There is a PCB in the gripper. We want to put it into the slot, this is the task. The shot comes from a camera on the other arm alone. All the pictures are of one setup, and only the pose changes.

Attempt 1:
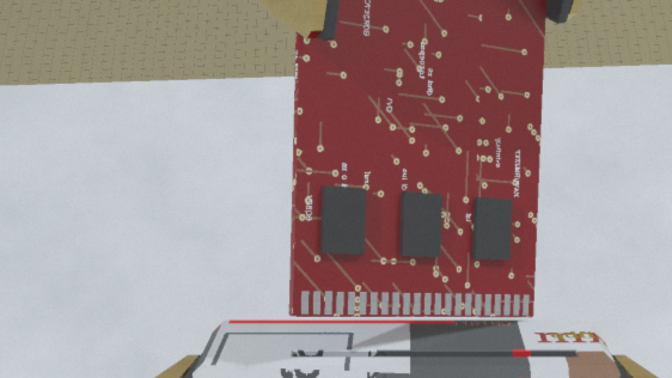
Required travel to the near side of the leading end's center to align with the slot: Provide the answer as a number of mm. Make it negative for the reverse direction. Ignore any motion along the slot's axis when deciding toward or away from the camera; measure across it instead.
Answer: 5.0
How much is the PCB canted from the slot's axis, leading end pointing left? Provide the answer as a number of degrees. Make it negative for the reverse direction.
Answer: 1.4
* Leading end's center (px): [418, 316]
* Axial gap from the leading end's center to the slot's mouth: 4.4 mm

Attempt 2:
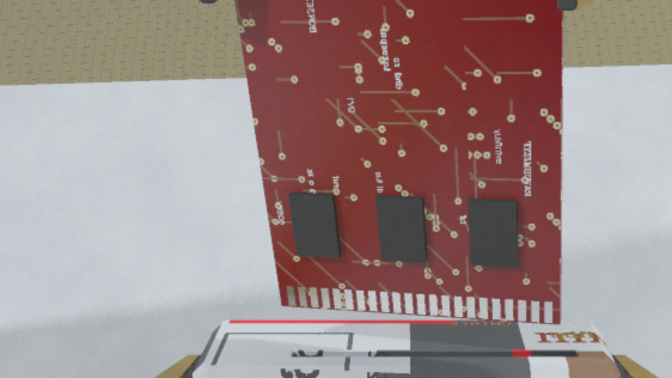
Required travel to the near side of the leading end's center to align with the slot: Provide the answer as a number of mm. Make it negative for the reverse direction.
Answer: -1.2
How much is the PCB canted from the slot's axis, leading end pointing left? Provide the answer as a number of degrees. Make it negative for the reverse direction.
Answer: -4.0
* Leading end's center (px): [416, 313]
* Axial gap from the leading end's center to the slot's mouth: 7.4 mm

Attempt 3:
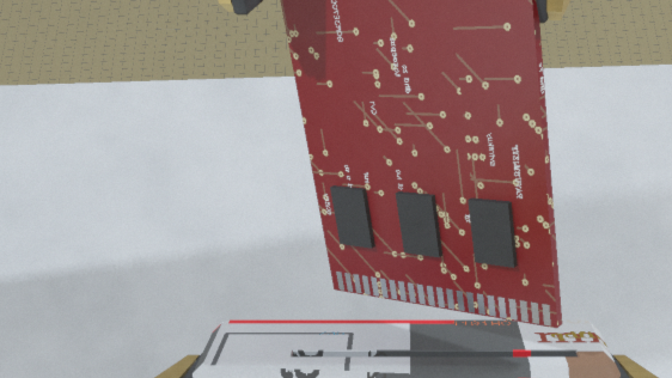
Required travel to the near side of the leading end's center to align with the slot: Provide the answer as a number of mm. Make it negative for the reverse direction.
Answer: 8.2
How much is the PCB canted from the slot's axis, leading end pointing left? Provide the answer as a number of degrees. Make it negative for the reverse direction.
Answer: -7.8
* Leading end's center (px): [439, 306]
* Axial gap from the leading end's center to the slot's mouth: 5.0 mm

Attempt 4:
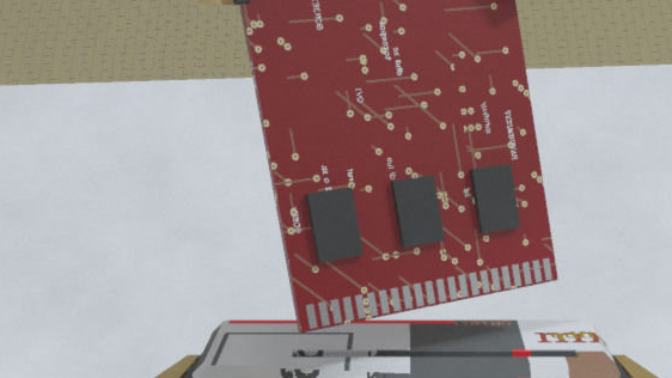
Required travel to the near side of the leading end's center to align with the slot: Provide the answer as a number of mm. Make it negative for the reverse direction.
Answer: 0.1
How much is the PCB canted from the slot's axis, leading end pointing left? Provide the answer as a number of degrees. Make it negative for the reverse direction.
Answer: -10.1
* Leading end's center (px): [435, 305]
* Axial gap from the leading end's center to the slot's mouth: 8.4 mm

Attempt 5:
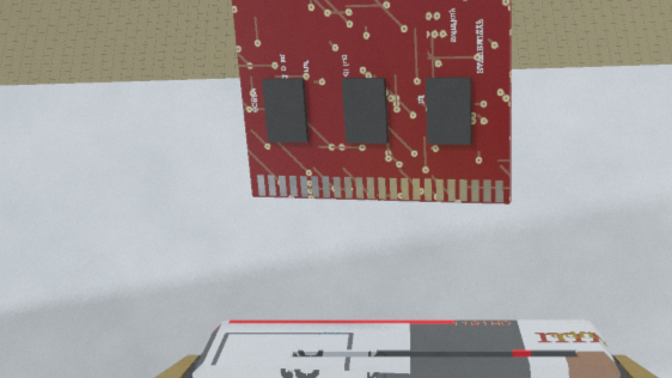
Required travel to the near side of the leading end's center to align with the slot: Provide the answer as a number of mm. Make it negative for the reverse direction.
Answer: 15.7
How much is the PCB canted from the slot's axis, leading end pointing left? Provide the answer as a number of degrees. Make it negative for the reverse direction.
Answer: -2.5
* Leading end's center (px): [377, 199]
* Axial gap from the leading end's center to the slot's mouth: 21.6 mm

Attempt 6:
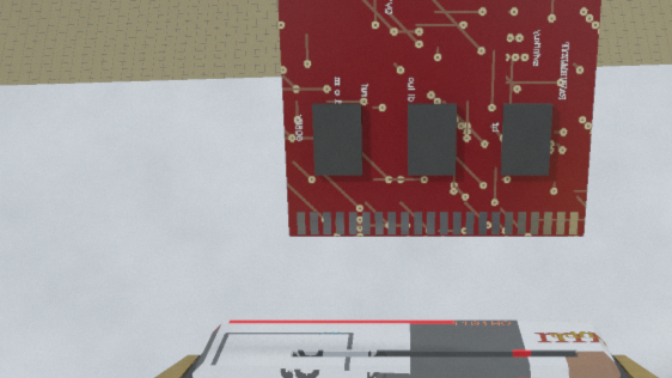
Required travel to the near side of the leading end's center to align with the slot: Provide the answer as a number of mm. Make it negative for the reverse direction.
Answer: 0.0
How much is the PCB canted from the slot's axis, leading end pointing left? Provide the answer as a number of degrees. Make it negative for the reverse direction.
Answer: 0.0
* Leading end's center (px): [436, 235]
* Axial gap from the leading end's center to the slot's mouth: 20.0 mm

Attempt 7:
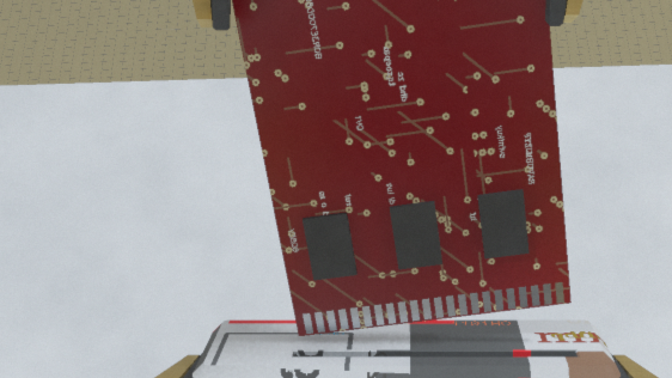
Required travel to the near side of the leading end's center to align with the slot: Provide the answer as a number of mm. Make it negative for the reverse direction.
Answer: 5.4
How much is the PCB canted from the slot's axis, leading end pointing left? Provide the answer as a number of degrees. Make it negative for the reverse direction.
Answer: -7.9
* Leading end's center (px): [433, 318]
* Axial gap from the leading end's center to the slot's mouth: 3.9 mm

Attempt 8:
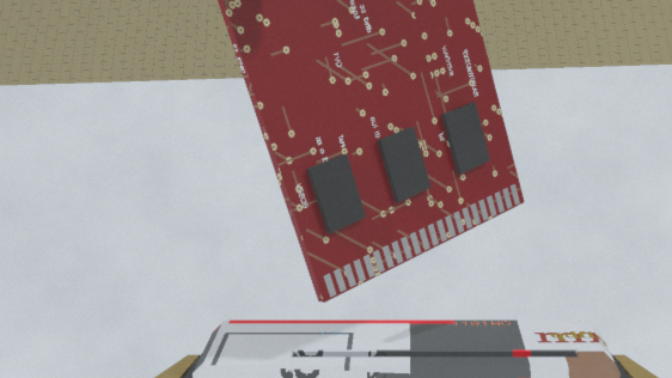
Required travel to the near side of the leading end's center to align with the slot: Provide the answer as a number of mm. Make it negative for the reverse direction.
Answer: 11.8
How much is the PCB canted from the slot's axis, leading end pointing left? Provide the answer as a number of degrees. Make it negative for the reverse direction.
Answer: -16.3
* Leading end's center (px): [428, 249]
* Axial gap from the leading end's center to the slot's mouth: 14.0 mm
